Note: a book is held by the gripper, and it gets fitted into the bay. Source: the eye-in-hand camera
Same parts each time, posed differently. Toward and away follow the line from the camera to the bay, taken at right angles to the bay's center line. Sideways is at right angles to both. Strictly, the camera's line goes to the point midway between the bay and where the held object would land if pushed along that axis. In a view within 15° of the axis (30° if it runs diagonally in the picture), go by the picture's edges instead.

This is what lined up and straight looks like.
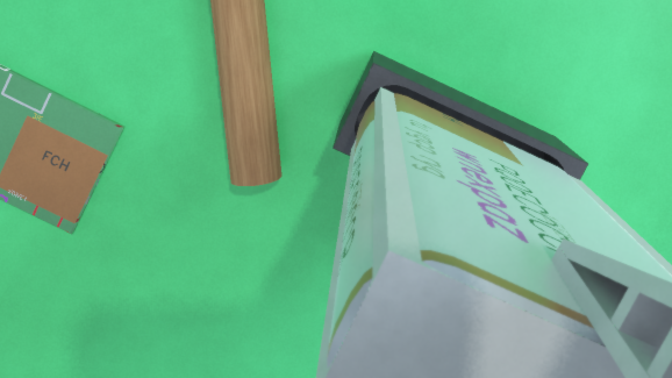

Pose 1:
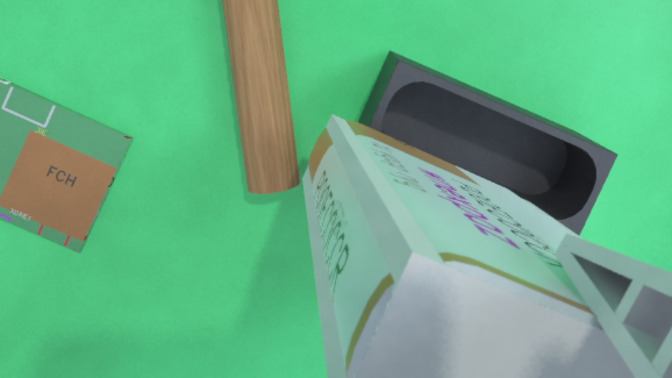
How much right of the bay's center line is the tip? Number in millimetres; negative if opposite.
-23.4

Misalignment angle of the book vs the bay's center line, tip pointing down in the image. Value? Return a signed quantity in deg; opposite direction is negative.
+2

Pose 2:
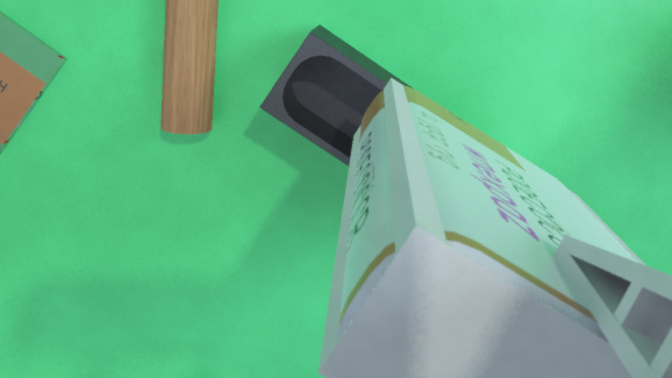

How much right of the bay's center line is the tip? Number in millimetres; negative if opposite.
+25.5

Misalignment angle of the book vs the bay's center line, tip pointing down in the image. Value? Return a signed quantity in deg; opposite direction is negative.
0

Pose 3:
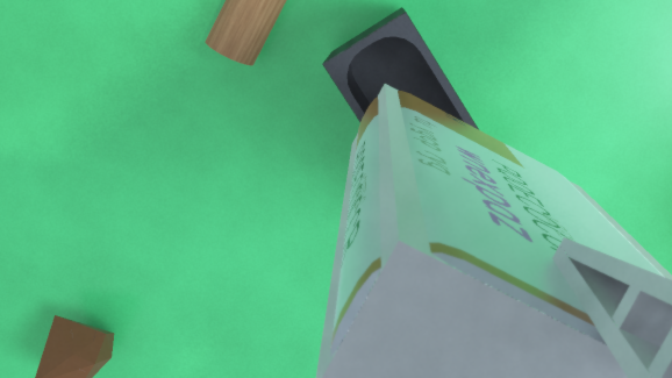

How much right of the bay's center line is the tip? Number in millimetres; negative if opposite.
+7.9

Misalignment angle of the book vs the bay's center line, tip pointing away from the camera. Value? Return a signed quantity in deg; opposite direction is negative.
0

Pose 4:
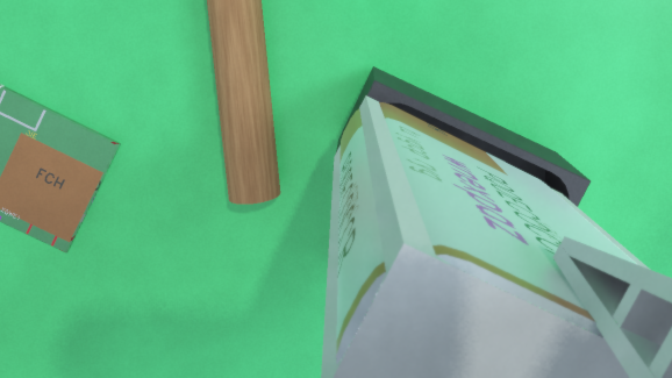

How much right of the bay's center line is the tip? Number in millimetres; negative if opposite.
-4.3

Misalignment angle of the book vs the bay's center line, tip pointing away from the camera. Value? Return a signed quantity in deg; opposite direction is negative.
0

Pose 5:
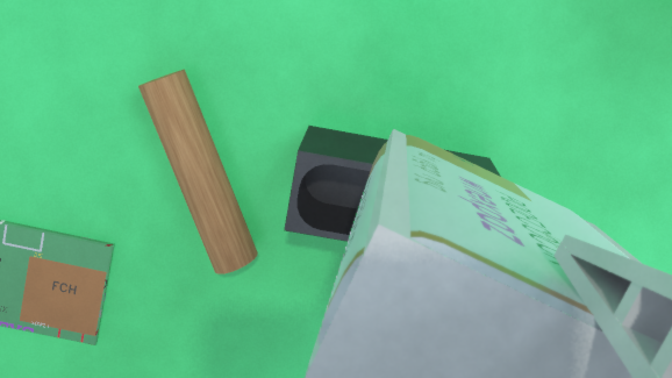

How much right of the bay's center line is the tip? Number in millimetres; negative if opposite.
+26.5

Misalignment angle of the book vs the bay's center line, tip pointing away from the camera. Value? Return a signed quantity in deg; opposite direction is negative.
+9

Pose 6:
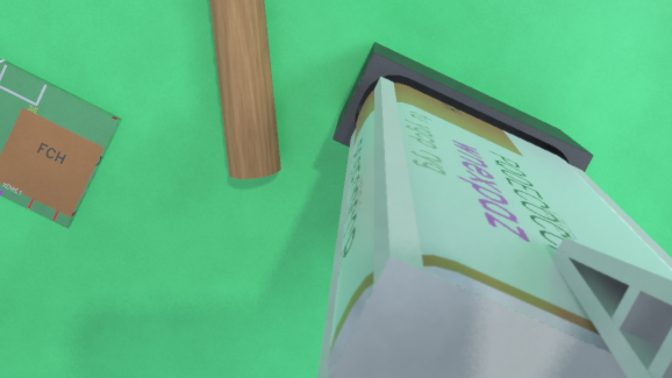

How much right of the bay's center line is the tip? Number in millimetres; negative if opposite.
-0.4

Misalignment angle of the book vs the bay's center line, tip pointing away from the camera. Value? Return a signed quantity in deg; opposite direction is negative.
-2

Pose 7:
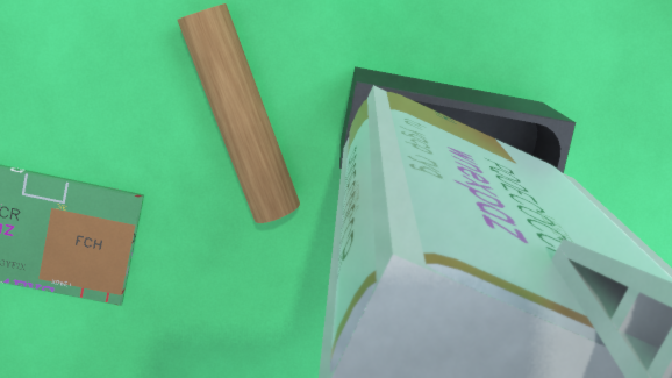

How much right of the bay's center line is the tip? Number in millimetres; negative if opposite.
-4.0

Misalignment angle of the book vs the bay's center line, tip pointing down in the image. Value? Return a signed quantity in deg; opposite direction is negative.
0
